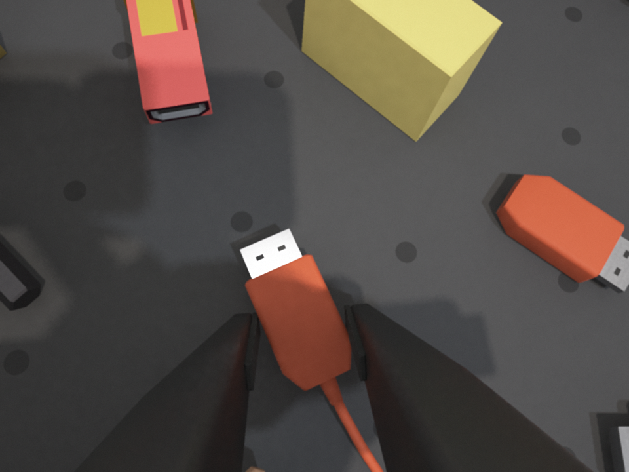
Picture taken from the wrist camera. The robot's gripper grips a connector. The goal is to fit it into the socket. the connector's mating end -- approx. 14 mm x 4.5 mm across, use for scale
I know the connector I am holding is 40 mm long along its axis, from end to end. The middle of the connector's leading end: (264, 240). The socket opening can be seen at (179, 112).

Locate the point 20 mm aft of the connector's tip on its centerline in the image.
(295, 308)

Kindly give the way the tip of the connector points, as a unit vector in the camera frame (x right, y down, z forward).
[-0.42, -0.88, 0.22]

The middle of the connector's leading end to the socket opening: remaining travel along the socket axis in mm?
40.1 mm

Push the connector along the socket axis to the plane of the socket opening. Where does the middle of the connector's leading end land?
(237, 109)

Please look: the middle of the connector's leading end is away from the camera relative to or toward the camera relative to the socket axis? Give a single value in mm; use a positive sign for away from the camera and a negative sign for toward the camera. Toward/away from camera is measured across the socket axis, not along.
3.4

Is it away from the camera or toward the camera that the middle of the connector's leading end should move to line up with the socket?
Toward

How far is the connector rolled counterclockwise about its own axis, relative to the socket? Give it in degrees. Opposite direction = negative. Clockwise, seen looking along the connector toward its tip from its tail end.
3.4
